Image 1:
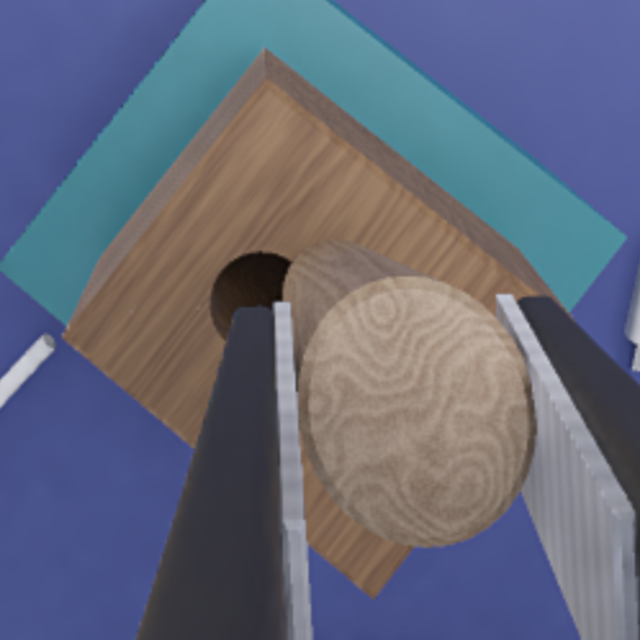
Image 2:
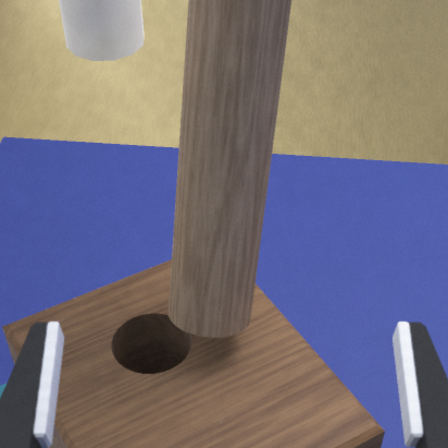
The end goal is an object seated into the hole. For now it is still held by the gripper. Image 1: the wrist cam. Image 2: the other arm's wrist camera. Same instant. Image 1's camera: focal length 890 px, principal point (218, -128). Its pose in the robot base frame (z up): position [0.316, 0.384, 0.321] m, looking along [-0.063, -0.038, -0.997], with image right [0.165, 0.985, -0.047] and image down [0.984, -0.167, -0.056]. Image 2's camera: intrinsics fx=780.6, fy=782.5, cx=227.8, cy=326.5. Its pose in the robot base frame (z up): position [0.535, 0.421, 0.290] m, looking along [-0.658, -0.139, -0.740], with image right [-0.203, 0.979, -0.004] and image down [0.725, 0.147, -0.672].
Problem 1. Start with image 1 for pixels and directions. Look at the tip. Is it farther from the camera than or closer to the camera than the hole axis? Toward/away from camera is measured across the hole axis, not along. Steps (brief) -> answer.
Image 1: tip at (337, 298), hole at (262, 304)
Image 2: tip at (209, 318), hole at (151, 342)
Let g be the gap along the axis, d the offset away from image 1's camera, and s the offset to the right in image 1
s ≈ 16.0 mm
In image 1 it looks -1.5 mm out along the axis: 0.39 g + 0.92 d - 0.09 s = -1.5
In image 2 it looks 4.7 mm out along the axis: 0.66 g - 0.68 d - 0.31 s = 4.7
Solving: g = 10.1 mm, d = -4.4 mm
=> closer

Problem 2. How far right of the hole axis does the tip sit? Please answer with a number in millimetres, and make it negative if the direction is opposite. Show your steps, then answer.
Tip at (337, 298), hole at (262, 304)
Gap along the axis ≈ 10.1 mm
Pushed straight in, it lands at (333, 278)
Its miss has a component of 73.9 px right
Scale that way ≈ 4.63 px/mm
Offset = 73.9 / 4.63 = 16.0 mm
=> 16.0

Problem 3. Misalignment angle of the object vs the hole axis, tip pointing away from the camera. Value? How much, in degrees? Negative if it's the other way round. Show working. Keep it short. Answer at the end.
Tip at (337, 298)
50 mm back along its center line: (361, 330)
If it were straight, that would be at (366, 439)
The difference has a component of 101.8 px closer to the camera
At about 6.84 px/mm, that's 101.8 / 6.84 = 14.9 mm
Its back end leans asin(14.9 / 50) = 17° that way, so its tip points farther from the camera
=> 17
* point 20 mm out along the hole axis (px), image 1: (262, 348)
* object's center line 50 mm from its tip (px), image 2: (226, 140)
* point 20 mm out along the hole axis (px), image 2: (145, 292)
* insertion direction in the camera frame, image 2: [0.00, 0.67, 0.74]
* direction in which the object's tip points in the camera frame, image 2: [-0.10, 0.85, 0.52]
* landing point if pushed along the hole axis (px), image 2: (210, 342)

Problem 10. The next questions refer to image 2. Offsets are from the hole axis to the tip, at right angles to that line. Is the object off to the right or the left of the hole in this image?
The right

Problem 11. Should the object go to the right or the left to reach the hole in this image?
The left

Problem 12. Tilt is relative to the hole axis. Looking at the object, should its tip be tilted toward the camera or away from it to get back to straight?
away

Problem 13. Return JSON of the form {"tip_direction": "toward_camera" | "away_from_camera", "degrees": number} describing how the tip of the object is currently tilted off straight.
{"tip_direction": "toward_camera", "degrees": 16}

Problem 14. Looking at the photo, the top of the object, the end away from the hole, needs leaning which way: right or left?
left
